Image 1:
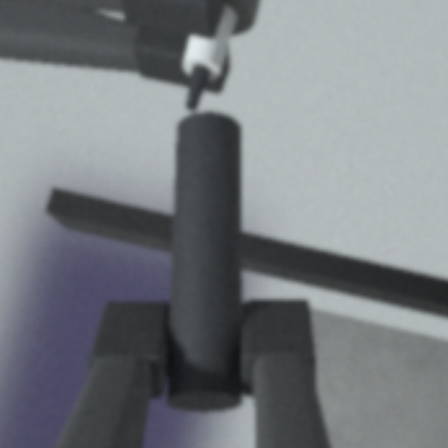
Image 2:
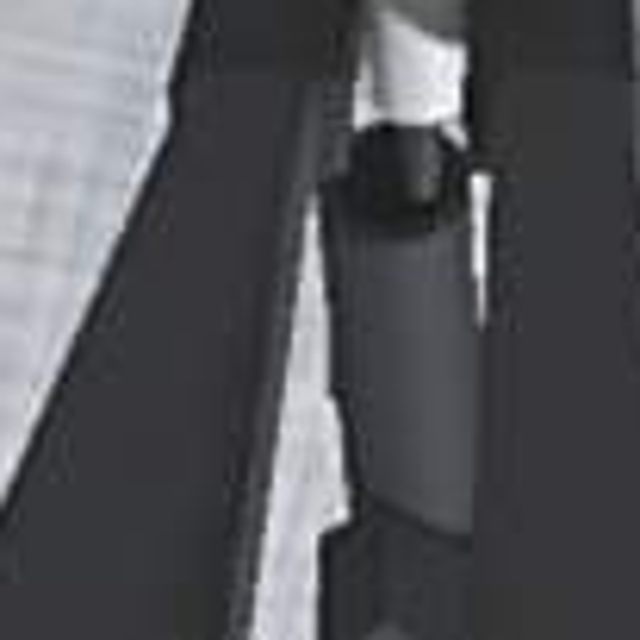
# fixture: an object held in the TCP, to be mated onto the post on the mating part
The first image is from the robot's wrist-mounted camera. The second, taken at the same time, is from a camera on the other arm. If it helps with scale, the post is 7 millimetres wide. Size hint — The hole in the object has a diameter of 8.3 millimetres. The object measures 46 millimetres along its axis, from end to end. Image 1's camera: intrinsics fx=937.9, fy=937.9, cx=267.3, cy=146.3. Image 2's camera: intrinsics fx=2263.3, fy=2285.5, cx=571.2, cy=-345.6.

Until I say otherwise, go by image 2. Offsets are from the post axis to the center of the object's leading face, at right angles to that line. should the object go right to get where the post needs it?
yes
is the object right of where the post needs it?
no
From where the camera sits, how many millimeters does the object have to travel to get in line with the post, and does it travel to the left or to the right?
2.0 mm, to the right
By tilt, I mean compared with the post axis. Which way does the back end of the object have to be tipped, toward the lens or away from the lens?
Toward the lens
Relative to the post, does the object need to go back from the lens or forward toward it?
Forward toward the lens, 3.5 mm.
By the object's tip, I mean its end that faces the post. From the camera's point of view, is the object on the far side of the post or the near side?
The far side
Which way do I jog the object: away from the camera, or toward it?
toward
